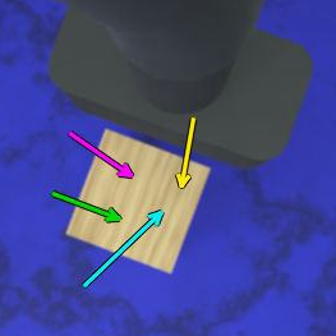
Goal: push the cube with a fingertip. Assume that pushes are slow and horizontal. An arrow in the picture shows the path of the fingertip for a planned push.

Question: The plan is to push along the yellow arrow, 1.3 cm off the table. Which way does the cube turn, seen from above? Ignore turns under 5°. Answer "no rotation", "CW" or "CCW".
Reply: CW
